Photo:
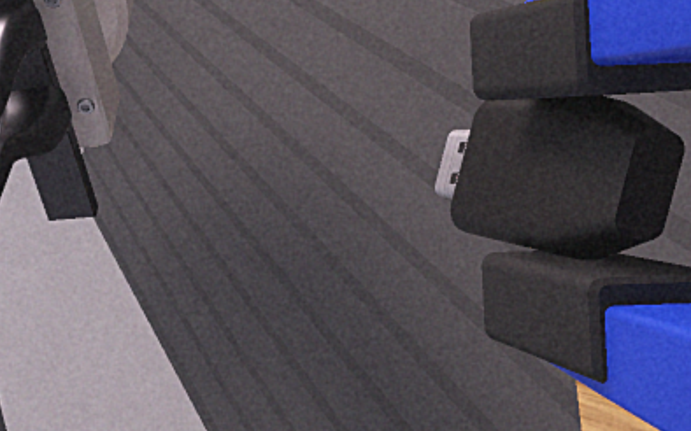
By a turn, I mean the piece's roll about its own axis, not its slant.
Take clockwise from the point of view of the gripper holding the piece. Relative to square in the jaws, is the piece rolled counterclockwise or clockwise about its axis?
Clockwise
